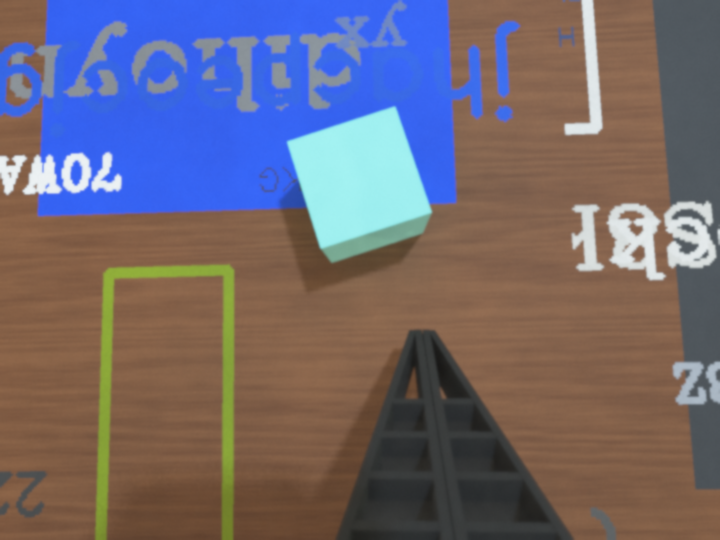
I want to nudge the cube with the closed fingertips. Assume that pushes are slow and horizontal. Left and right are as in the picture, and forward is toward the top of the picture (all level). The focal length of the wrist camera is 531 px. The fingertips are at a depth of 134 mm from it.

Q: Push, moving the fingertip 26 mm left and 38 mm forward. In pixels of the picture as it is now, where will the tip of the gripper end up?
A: (318, 201)

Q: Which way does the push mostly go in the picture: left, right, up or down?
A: up

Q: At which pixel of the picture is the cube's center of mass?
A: (360, 191)

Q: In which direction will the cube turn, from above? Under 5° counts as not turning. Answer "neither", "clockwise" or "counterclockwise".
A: clockwise
